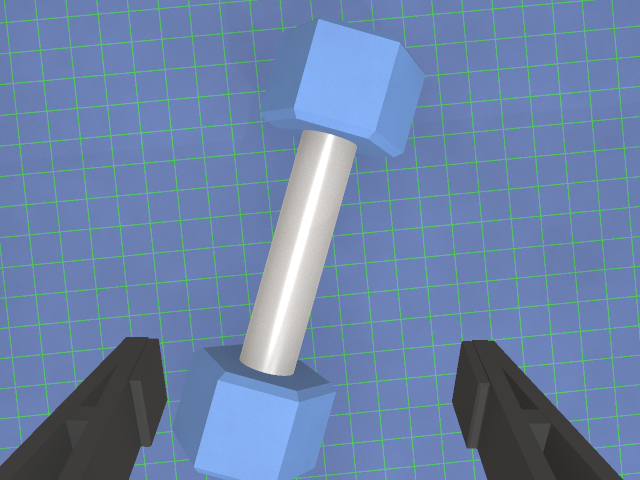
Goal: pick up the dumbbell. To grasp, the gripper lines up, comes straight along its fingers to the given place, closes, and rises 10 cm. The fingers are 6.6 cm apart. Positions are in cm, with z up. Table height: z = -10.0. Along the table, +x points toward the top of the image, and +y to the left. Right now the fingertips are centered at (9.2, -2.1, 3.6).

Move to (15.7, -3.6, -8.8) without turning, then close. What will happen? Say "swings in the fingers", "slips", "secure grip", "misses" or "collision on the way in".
swings in the fingers

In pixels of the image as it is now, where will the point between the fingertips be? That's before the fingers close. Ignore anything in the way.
(342, 156)
